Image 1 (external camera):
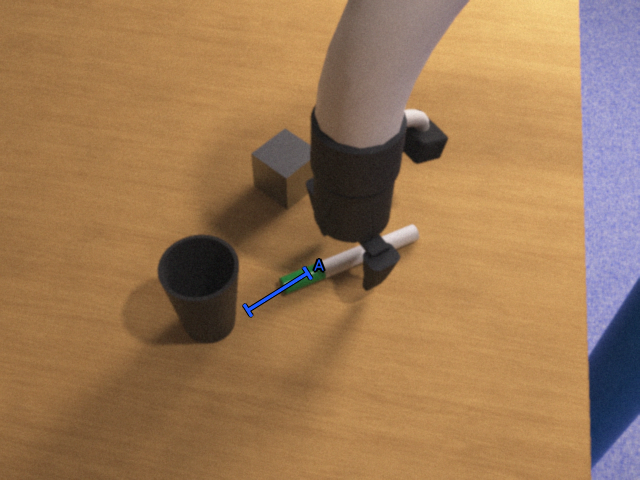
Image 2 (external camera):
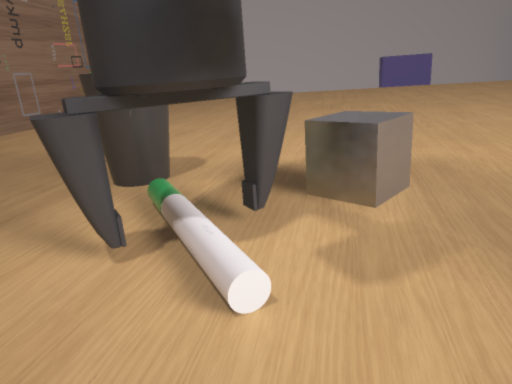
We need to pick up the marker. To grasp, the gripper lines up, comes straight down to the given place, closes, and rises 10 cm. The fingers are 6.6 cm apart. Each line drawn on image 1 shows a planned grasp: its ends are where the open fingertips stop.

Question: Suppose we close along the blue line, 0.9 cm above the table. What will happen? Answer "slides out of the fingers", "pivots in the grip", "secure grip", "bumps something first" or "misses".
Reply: bumps something first
